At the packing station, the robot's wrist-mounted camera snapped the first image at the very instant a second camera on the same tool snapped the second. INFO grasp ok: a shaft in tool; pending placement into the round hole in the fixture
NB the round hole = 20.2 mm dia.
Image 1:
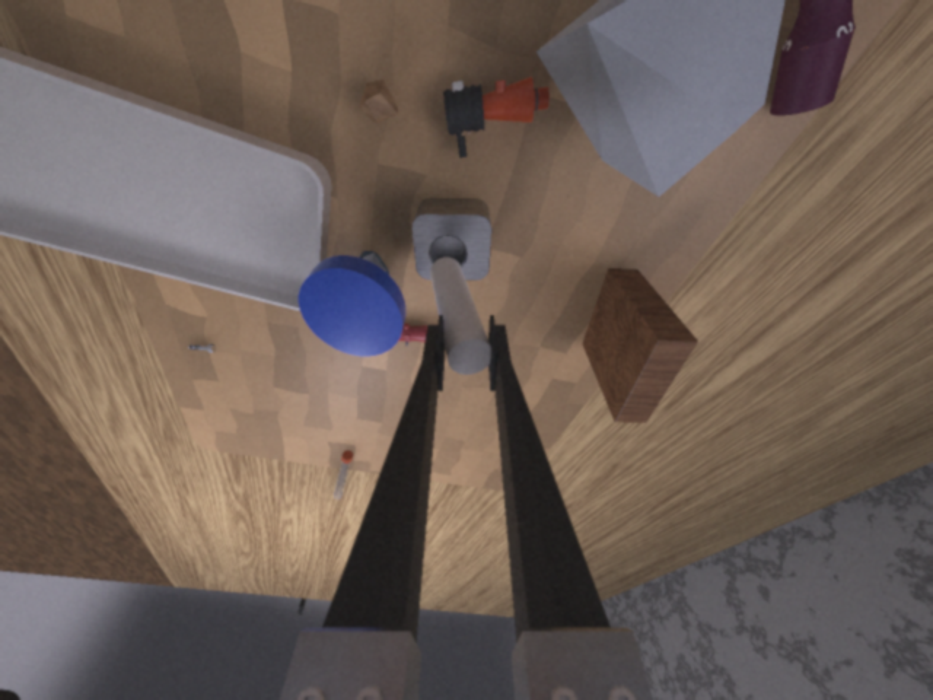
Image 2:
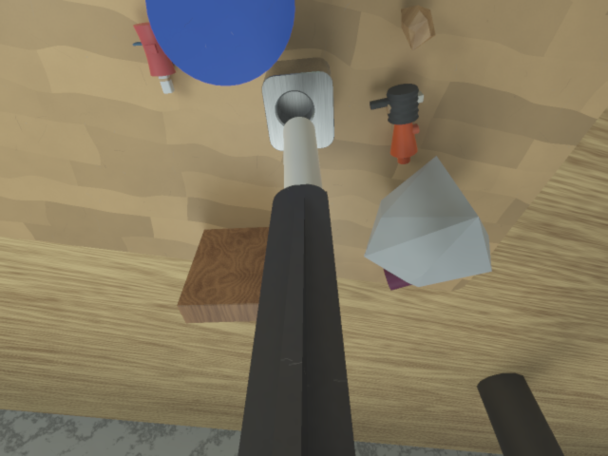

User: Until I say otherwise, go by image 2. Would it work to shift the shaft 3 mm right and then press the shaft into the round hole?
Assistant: Not yet. That move goes the wrong way. Swing the shaft's back end 3° left and 10° to the near side, pivoting on its tip. Move the shaft 3 mm left. Then push it straight in.
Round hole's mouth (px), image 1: [448, 254]
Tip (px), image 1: [446, 272]
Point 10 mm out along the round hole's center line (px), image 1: [447, 262]
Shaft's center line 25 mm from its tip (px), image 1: [453, 297]
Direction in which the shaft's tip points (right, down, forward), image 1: [-0.17, -0.61, 0.77]
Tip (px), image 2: [299, 131]
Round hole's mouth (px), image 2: [294, 110]
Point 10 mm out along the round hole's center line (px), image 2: [294, 117]
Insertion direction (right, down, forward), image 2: [0.00, -0.65, 0.76]
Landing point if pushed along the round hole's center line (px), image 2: [299, 110]
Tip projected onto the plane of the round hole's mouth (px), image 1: [448, 249]
